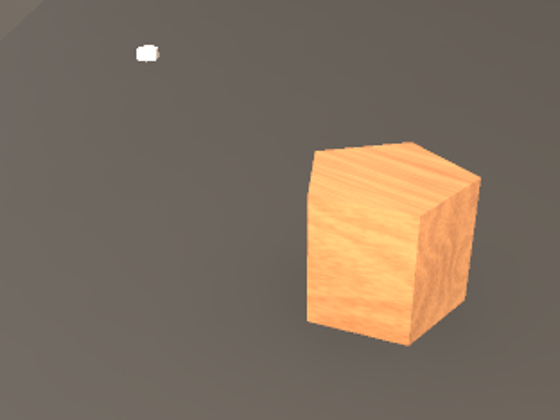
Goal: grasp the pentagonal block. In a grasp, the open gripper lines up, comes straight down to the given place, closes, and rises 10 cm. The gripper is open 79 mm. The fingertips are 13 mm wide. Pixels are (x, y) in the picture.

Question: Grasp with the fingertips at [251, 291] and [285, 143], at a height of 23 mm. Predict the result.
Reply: The fingers miss it, and close on air.
